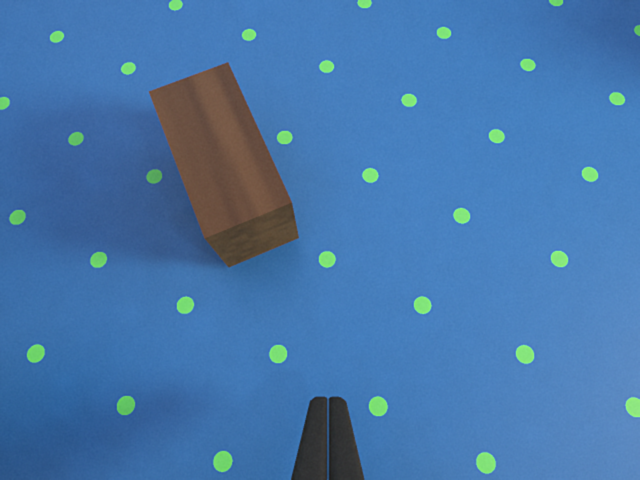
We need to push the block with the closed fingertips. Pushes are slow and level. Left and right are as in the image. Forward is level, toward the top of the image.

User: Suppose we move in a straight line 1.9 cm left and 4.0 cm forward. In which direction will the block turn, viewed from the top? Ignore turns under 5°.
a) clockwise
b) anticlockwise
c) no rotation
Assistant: c

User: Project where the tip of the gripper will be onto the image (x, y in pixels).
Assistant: (247, 224)

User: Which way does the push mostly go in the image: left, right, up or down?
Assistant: up
